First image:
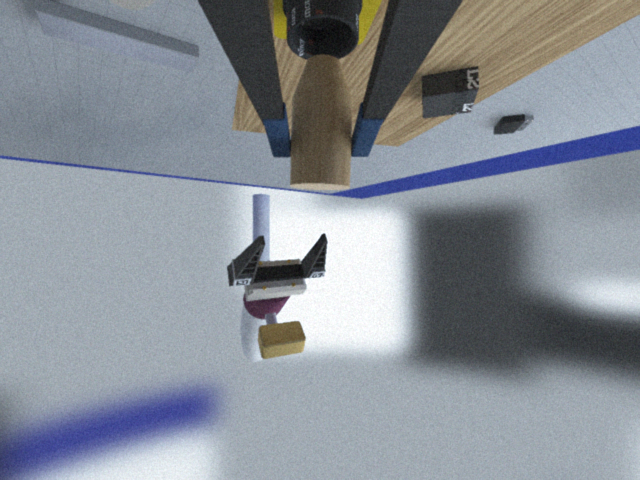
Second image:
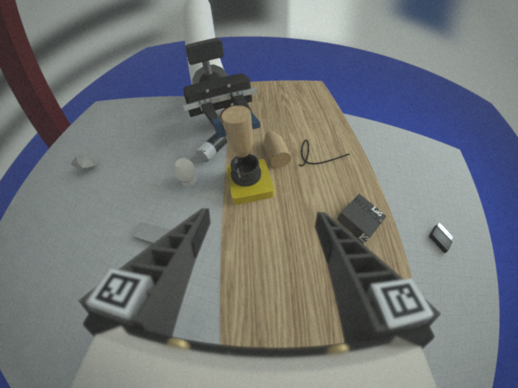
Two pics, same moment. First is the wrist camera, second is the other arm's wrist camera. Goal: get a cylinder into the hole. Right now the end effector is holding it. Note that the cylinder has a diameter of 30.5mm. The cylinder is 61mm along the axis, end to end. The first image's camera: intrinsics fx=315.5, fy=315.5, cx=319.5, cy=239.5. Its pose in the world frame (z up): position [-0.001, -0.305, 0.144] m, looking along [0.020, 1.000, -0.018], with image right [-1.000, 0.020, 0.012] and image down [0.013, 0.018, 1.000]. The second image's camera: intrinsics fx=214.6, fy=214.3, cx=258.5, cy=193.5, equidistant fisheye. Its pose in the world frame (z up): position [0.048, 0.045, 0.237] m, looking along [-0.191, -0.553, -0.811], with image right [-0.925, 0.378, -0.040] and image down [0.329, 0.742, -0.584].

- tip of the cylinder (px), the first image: (323, 63)
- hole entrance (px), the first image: (322, 41)
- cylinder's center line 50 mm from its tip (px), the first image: (320, 165)
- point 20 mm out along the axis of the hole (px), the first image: (323, 79)
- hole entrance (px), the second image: (244, 163)
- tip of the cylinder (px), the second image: (242, 152)
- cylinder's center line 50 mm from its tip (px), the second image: (237, 122)
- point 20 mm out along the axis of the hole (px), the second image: (243, 151)
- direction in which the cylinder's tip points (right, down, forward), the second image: [0.05, 0.51, 0.86]
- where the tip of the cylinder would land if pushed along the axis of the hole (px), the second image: (243, 160)
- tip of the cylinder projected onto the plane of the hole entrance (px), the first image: (323, 34)
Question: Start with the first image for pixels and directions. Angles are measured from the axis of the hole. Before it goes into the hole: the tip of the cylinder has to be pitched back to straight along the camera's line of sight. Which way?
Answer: Away from the lens
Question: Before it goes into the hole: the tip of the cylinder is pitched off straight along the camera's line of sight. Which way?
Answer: Toward the lens
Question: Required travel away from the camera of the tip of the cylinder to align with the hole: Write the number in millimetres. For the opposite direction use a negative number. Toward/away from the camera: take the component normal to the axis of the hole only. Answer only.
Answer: 5.4
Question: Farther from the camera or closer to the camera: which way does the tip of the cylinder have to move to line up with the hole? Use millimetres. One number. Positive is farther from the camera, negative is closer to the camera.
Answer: 5.4
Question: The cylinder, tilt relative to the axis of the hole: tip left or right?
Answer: right
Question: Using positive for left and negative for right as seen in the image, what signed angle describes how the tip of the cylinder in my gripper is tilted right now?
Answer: -2°
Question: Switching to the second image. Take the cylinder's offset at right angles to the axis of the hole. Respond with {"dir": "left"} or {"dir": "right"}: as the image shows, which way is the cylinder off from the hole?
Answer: {"dir": "left"}
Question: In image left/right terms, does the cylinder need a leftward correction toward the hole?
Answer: No
